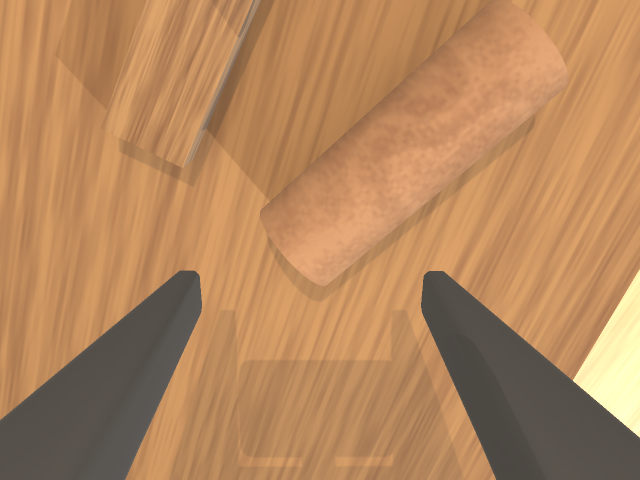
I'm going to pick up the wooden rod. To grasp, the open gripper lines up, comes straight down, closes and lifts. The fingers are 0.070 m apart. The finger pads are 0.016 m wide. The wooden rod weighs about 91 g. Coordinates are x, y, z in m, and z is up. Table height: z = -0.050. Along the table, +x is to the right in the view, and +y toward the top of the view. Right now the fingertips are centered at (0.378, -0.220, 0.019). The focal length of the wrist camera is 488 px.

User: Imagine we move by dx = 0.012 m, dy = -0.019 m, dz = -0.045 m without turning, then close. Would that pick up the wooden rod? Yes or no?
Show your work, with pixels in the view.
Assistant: Open fingertips: (257, 283) and (424, 283)
Their height above the table: 0.024 m
Way in: clear.
The fingers overlap it by 0.014 m from their tips.
They only catch its edge, so the first finger pushes it aside.
Answer: No
